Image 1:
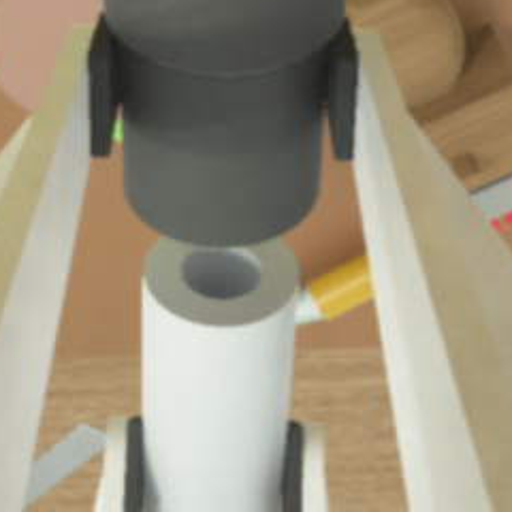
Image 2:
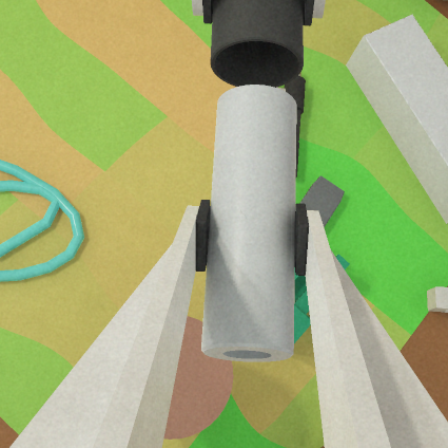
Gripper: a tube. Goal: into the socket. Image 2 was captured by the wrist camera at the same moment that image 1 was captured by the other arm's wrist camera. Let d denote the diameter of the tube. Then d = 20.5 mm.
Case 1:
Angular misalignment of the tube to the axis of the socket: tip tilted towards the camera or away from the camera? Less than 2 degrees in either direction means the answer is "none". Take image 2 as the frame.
none
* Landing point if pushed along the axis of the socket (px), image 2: (257, 61)
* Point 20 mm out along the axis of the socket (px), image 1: (219, 295)
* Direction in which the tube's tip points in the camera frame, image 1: [0.04, -0.85, -0.53]
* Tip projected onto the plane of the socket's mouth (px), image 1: (222, 192)
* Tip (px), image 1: (221, 270)
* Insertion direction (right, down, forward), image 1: [0.02, -0.84, -0.54]
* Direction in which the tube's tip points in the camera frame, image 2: [0.04, -0.92, 0.39]
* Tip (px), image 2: (256, 106)
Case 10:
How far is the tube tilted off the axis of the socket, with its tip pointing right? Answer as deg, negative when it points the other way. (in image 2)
1
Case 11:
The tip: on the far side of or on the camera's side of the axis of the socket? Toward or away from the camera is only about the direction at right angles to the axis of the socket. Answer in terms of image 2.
Camera's side
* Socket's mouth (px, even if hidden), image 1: (221, 181)
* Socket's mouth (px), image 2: (256, 66)
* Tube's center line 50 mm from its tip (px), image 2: (249, 297)
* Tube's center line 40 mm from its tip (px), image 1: (213, 473)
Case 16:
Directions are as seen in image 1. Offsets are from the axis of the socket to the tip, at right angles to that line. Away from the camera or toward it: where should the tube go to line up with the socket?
Away from it
